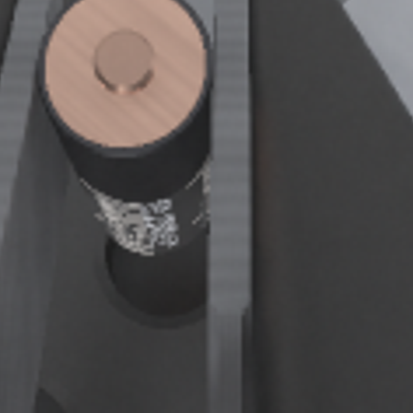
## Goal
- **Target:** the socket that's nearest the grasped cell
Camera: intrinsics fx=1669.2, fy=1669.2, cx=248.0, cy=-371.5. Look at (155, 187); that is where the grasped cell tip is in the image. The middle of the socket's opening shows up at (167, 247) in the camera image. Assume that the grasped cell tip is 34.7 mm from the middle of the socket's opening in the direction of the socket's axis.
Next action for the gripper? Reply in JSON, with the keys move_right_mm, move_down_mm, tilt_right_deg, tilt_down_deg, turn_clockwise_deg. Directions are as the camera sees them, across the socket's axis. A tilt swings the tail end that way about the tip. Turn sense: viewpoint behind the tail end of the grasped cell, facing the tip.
{"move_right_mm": -0.3, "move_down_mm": 0.4, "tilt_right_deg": 0, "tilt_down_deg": 0, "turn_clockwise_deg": 0}
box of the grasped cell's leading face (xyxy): [93, 124, 216, 251]
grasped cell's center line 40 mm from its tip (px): (128, 79)
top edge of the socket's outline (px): (168, 182)
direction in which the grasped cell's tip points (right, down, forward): [-0.01, 0.46, 0.89]
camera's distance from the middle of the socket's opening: 17.9 cm
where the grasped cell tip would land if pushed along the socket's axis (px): (170, 243)
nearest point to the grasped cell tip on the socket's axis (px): (151, 192)
